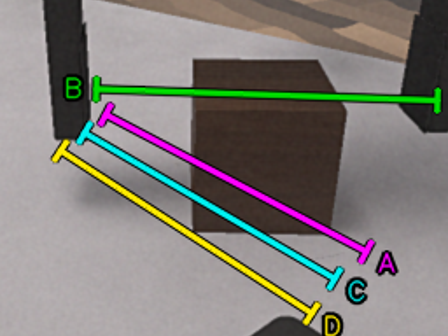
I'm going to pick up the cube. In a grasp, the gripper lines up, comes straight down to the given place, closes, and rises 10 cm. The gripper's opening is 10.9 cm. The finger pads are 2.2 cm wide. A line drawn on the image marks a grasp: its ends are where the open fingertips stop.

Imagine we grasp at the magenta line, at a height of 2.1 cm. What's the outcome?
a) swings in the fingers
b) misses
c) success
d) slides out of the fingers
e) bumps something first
d
